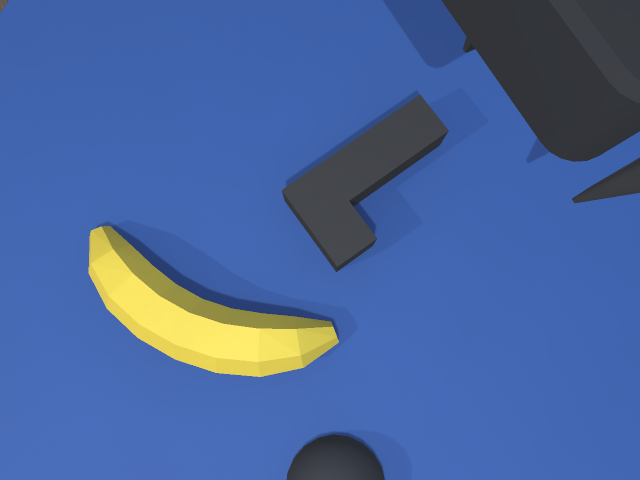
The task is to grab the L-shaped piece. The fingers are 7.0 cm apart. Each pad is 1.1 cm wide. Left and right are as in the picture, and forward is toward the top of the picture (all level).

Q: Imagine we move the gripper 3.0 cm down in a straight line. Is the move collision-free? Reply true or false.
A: true
